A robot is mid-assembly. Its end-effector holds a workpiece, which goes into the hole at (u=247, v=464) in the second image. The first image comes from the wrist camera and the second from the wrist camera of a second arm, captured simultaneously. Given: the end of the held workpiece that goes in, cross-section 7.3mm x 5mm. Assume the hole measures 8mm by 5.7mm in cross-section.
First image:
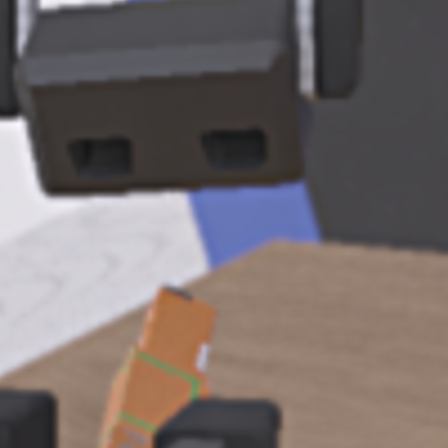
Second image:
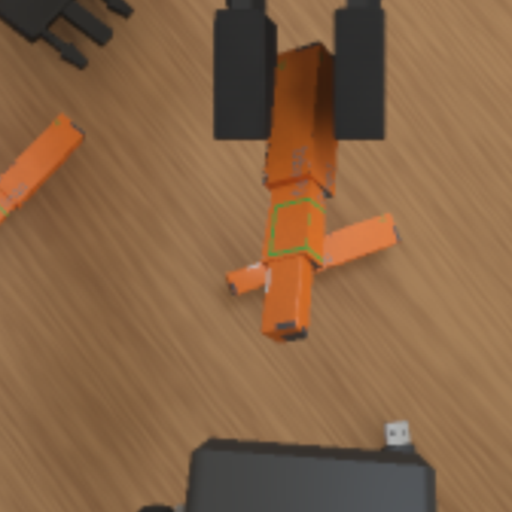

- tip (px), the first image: [181, 310]
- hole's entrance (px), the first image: [234, 150]
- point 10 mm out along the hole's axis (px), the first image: [225, 195]
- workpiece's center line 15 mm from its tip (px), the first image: [159, 394]
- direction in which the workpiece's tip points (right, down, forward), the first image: [0.06, -0.64, 0.77]
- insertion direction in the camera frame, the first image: [0.03, -0.64, 0.77]
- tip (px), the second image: [285, 335]
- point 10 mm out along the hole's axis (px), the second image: [252, 396]
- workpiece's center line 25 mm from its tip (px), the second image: [297, 203]
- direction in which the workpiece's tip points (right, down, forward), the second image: [-0.09, 0.77, -0.63]
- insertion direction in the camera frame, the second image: [-0.06, 0.77, -0.63]
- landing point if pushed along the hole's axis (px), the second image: [276, 479]
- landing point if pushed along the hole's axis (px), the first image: [204, 198]
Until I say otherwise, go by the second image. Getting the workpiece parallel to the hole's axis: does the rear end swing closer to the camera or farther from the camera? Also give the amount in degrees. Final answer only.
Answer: 0°
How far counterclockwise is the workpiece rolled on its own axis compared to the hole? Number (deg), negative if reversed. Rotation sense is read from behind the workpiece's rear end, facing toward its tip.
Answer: -34
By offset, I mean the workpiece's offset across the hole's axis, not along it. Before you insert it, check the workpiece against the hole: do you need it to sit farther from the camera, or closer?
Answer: Closer
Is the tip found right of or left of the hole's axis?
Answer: right
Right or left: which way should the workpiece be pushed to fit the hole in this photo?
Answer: It should be pushed to the left.
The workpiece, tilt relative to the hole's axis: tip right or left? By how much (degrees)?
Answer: 2° left
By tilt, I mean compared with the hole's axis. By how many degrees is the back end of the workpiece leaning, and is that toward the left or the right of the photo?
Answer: 2°, toward the right.
